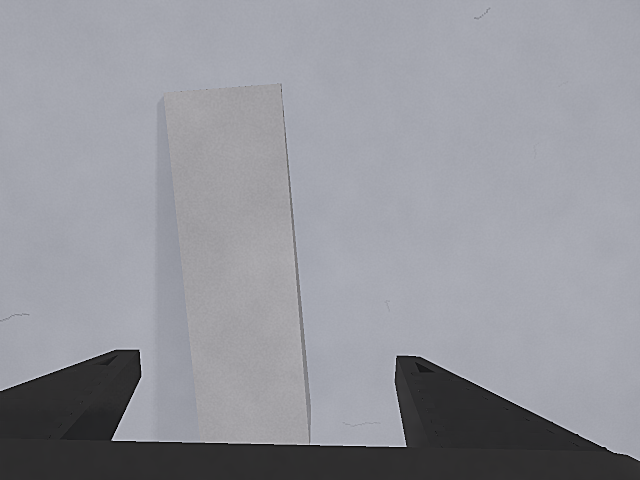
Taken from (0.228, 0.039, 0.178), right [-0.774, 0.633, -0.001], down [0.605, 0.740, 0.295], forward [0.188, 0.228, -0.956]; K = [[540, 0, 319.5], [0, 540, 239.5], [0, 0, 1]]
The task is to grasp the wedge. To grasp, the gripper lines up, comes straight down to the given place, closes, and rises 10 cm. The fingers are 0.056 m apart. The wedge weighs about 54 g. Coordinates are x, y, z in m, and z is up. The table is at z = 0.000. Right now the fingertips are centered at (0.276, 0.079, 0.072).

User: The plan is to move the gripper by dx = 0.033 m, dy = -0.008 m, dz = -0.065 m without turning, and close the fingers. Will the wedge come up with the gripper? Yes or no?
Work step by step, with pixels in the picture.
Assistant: Open fingertips: (116, 301) and (279, 305)
Their height above the table: 0.007 m
Way in: a finger hits the wedge at (292, 326).
Answer: No
